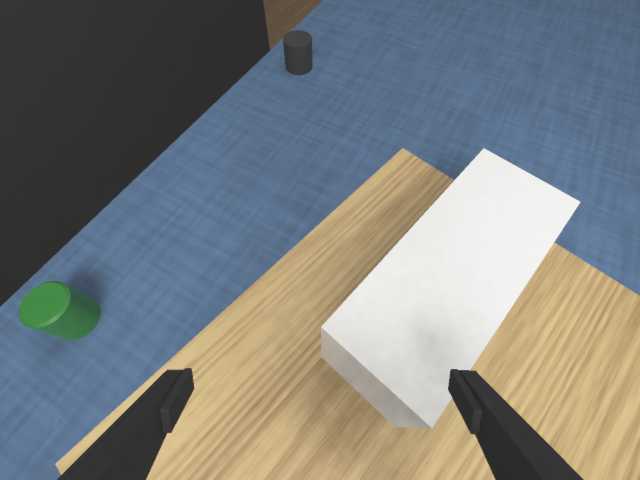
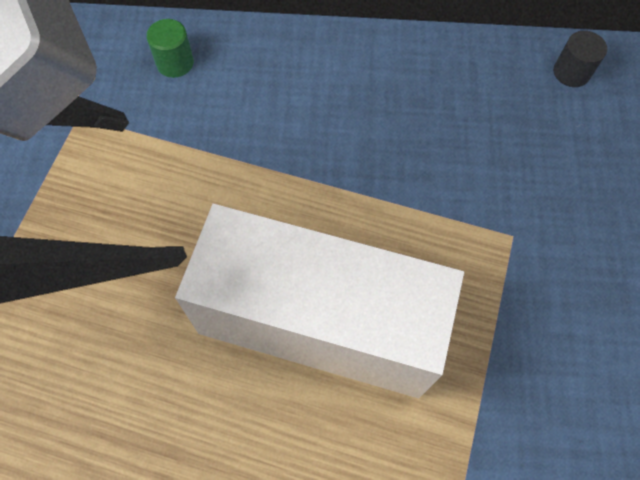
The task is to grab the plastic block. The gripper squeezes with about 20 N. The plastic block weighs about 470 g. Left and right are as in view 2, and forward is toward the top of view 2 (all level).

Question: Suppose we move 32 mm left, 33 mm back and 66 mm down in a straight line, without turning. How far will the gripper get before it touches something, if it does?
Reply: All the way
